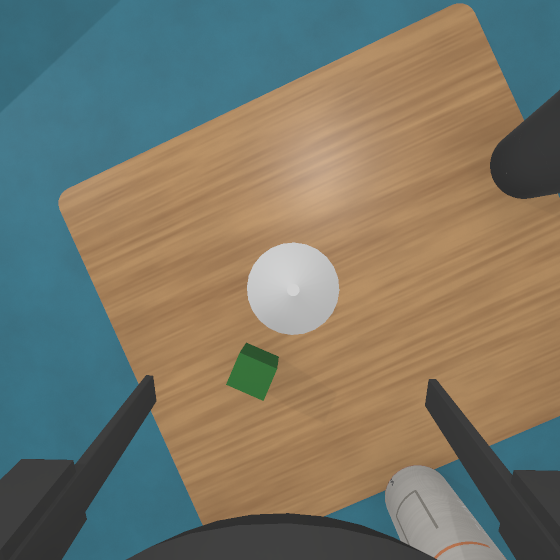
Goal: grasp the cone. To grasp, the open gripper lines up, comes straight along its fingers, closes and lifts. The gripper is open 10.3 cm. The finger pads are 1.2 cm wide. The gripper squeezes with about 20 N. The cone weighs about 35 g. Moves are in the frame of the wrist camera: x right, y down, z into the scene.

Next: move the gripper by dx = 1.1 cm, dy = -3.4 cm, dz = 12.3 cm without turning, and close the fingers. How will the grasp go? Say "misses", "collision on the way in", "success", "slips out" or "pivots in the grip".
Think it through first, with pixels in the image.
Open fingertips: [233, 289] and [365, 290]
Their height above the table: 1.5 cm
Way in: clear.
The fingers overlap it by 0.8 cm from their tips.
They meet a corner or a slope.
That's too steep for friction to hold.
Answer: slips out
